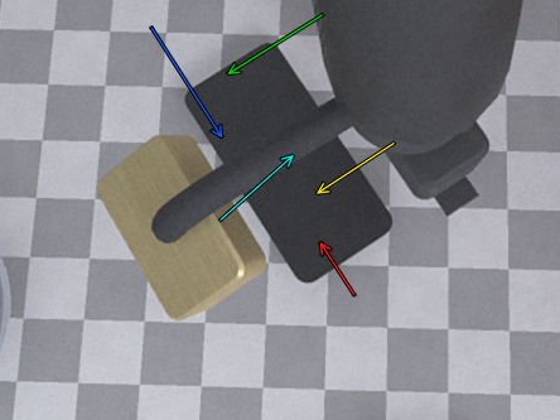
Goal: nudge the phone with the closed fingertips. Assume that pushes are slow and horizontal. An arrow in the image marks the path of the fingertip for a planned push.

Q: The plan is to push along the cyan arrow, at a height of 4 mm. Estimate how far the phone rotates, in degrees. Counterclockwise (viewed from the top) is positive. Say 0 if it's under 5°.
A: 0
